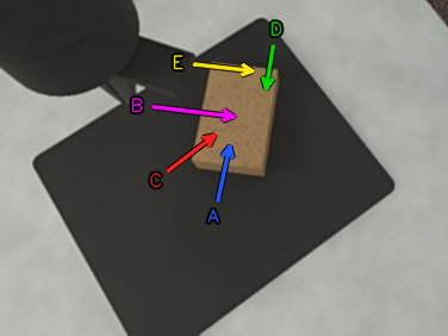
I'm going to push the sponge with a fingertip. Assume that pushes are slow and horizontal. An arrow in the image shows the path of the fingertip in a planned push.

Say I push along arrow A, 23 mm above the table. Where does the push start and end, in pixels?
From [217, 200] to [229, 146]

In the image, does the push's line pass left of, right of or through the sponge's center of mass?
Through it

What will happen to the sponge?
It slides along with almost no turn.
